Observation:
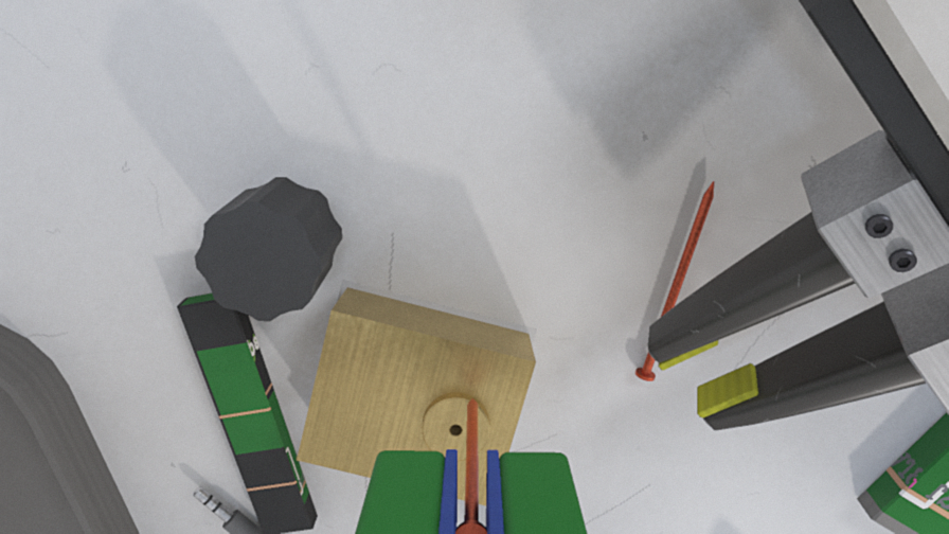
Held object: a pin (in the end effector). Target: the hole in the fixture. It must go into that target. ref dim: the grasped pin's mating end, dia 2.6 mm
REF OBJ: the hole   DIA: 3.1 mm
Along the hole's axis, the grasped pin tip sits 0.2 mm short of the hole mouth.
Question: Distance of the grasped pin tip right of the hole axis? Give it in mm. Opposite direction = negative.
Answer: 3.9

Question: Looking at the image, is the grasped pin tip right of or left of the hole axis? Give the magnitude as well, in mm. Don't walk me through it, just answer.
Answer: right, 3.9 mm

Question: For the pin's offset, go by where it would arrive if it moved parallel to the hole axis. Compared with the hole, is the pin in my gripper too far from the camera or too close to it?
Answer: It's too close to the camera.

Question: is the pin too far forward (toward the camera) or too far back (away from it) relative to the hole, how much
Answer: too far forward, 8.4 mm

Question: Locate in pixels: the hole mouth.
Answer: (455, 430)

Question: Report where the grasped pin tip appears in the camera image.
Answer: (472, 398)

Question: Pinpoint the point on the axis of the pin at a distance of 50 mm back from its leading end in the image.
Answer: (471, 515)

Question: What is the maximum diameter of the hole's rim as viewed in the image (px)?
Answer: 12 px

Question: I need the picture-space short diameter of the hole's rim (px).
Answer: 12 px

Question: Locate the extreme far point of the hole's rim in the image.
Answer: (455, 436)

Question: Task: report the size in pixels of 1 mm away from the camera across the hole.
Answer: 3.8

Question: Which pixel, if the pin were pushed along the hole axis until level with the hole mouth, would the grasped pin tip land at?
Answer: (472, 398)

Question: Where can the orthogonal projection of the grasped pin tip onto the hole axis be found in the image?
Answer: (455, 430)

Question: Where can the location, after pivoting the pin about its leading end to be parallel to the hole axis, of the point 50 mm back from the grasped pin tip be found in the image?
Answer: (472, 514)
